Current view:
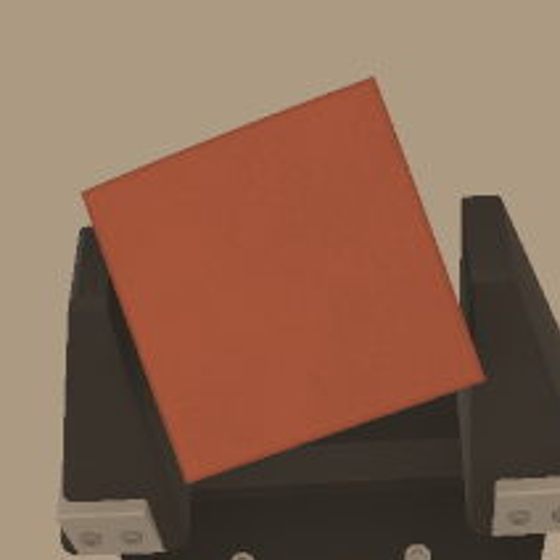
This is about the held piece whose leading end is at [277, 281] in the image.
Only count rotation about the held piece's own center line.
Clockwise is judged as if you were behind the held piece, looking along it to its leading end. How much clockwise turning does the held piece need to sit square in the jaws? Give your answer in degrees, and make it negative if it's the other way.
-16

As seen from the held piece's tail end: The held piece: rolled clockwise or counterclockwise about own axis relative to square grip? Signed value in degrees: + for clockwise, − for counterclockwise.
16
